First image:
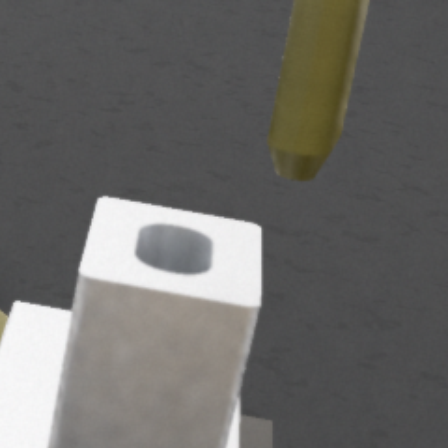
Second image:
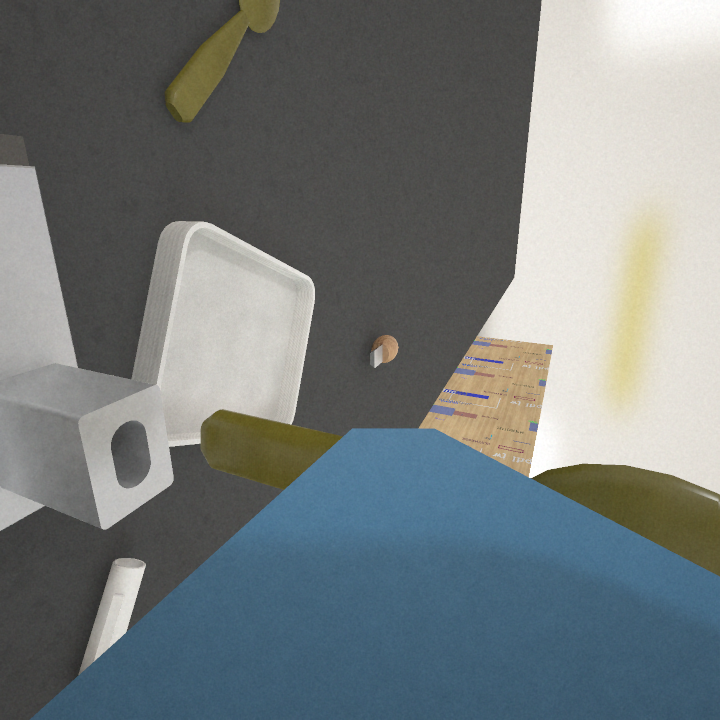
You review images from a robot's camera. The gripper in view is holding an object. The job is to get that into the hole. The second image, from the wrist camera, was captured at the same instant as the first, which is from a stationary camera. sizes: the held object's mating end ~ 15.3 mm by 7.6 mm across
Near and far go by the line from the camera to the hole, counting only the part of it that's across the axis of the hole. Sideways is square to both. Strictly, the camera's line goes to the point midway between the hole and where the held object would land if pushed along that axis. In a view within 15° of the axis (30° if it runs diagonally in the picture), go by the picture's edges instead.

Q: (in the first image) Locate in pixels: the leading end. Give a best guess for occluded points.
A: (298, 169)

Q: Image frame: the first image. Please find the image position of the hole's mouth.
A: (174, 248)

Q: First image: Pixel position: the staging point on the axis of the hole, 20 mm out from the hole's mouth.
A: (207, 91)

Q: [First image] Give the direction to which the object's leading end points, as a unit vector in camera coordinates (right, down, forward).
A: [-0.09, 0.89, 0.45]

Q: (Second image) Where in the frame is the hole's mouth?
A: (131, 454)

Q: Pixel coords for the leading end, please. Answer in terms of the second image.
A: (207, 435)

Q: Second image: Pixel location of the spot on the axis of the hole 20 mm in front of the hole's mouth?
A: (195, 474)

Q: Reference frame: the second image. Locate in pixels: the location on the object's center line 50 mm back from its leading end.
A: (388, 483)

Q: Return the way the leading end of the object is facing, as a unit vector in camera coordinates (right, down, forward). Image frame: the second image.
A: [-0.90, -0.12, 0.42]

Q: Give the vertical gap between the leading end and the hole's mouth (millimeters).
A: 12.1 mm

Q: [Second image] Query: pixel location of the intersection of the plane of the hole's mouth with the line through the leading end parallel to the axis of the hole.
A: (171, 426)

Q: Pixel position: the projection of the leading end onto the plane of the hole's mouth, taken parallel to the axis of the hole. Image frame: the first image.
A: (275, 262)

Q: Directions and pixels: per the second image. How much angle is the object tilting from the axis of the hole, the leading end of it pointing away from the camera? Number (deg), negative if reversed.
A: 2

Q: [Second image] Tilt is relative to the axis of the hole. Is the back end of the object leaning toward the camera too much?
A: Yes

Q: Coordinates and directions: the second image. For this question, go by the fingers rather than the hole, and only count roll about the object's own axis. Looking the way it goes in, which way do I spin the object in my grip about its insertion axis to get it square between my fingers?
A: Counterclockwise

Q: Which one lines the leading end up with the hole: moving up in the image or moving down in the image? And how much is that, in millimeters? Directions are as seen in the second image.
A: Down, 9.1 mm

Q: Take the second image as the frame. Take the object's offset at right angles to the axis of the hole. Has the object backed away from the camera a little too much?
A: Yes

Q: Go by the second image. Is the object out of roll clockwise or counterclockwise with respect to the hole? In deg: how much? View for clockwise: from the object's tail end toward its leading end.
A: Clockwise, 10°

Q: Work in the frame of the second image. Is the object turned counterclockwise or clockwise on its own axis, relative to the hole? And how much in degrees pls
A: Clockwise, 10°

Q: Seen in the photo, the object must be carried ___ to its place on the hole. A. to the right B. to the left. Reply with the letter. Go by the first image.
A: B

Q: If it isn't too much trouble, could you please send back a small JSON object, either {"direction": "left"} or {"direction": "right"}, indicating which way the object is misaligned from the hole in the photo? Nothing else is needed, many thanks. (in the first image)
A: {"direction": "right"}
